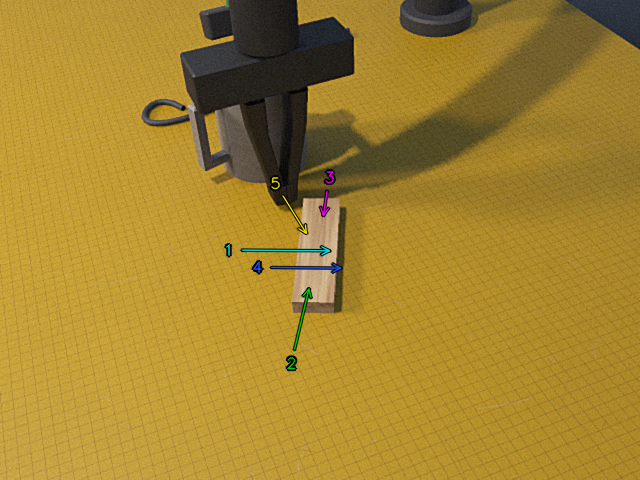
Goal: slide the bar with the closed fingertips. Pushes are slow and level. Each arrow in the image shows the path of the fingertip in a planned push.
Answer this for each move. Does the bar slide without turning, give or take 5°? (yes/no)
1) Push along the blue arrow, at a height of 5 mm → no
